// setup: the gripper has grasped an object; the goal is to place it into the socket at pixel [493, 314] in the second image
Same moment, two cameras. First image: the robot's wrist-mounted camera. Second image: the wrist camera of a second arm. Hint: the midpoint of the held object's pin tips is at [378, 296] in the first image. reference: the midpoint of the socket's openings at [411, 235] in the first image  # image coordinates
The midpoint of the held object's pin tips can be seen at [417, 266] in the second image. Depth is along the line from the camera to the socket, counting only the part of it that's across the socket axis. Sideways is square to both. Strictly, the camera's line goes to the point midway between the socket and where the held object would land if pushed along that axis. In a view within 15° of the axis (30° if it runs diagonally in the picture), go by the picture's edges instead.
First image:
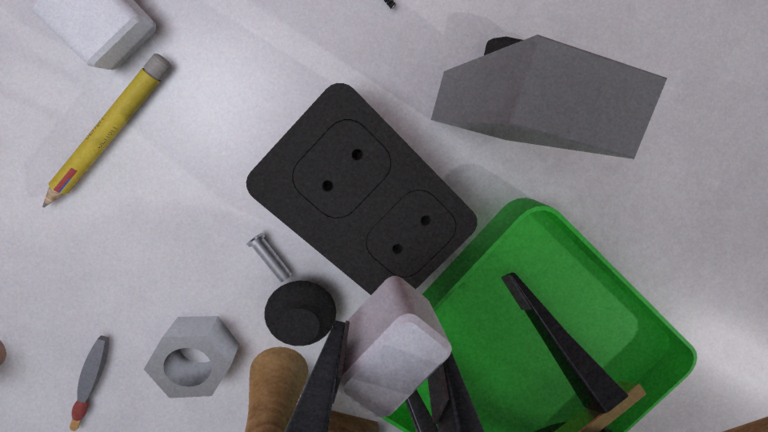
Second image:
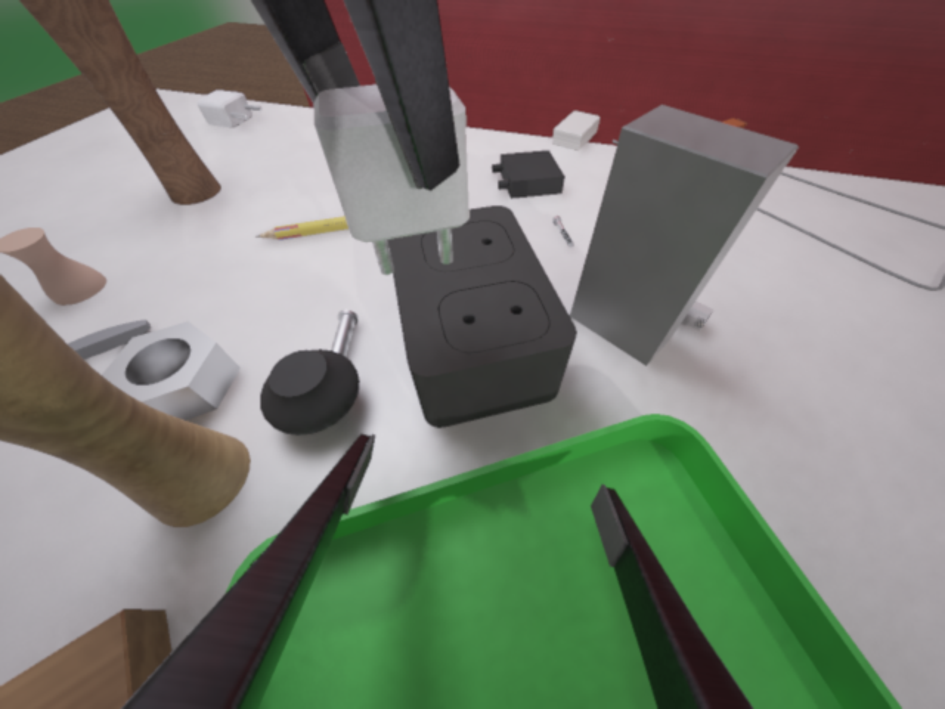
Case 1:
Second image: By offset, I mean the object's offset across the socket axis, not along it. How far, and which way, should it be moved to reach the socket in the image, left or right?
24.8 mm right

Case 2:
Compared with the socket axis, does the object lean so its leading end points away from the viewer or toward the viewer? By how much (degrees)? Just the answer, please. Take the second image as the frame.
2° toward

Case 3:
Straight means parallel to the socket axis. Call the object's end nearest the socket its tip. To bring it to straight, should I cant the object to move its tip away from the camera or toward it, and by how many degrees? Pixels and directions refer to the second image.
Tip away from the camera, 2°
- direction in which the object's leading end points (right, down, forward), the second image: [0.01, 0.63, 0.78]

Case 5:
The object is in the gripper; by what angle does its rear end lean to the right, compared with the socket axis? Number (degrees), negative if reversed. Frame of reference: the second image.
0
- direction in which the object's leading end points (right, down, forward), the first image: [-0.11, -0.24, 0.96]
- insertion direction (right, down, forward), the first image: [-0.13, -0.27, 0.96]
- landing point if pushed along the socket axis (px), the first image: [372, 268]

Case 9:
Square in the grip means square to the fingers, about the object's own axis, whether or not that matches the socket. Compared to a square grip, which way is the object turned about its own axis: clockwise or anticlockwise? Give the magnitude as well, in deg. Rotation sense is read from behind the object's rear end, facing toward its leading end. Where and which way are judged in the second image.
28° clockwise
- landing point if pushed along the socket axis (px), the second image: [428, 322]
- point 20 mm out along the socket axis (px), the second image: [494, 274]
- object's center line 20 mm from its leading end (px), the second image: [407, 208]
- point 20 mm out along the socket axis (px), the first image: [421, 250]

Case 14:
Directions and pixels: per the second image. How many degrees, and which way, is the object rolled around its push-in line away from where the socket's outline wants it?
2° counterclockwise.
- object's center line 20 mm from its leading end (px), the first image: [384, 322]

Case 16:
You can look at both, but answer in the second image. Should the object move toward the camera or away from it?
away

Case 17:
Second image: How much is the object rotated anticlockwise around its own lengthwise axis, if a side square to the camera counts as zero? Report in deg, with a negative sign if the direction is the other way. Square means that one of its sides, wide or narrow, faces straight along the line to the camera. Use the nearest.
4
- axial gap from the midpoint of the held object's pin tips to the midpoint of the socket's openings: 27.4 mm

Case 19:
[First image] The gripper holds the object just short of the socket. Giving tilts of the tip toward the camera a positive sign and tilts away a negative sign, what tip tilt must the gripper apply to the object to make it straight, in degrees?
+2°

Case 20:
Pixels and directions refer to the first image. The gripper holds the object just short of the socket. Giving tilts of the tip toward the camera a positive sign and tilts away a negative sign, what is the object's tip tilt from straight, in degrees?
-2°
